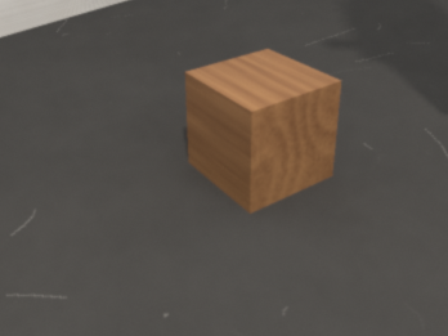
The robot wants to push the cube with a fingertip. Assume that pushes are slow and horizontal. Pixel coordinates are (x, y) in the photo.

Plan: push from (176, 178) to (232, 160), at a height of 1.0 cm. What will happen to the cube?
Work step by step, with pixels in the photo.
In the photo, it goes mostly right.
The center of mass is at (259, 124). Projected to the push's height, it's at (258, 152).
The push's line passes through the center of mass.
Pushing right, through the center of mass, slides it with almost no turn.
Answer: It slides along with almost no turn.
